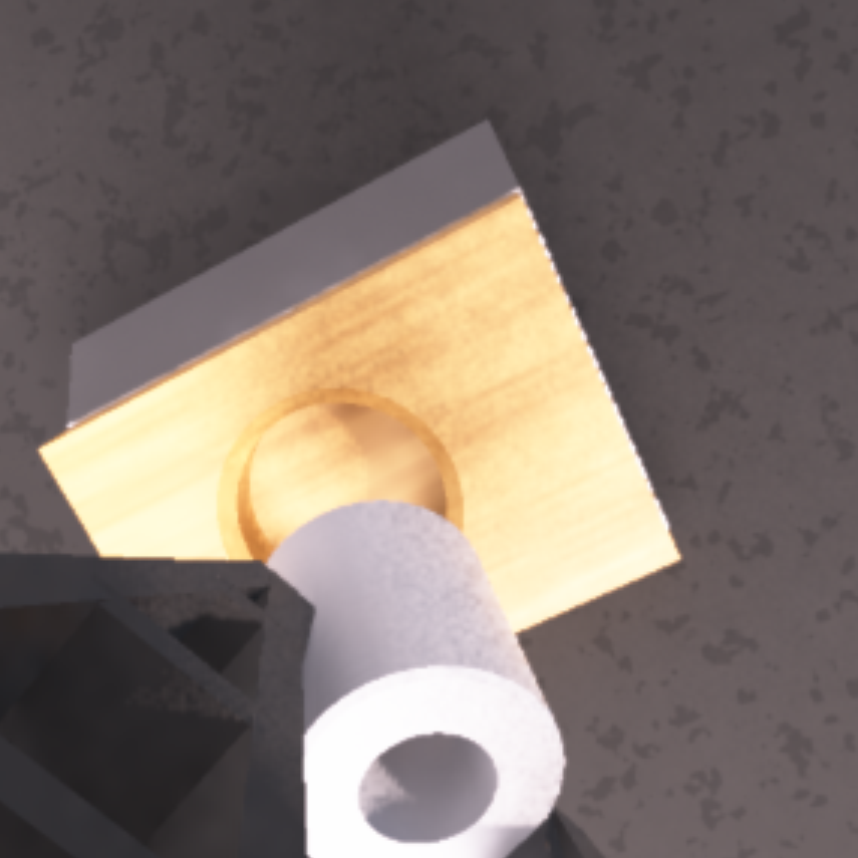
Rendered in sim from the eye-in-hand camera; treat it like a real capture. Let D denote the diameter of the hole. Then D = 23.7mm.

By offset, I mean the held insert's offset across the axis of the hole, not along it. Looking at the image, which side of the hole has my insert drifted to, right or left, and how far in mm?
Right, 6 mm

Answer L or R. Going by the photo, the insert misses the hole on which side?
R

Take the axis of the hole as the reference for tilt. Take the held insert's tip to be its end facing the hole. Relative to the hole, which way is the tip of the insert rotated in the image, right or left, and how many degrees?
Left, 16 degrees

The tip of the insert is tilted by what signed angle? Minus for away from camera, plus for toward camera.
+9°

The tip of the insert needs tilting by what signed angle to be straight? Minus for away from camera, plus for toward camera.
-9°

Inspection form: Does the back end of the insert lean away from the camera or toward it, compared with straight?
The back end leans 9° away from the camera.

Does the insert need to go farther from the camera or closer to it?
Closer to the camera, by 3 mm.

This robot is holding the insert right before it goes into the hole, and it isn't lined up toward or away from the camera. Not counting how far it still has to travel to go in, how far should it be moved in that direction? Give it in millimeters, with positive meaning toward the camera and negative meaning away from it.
+3 mm
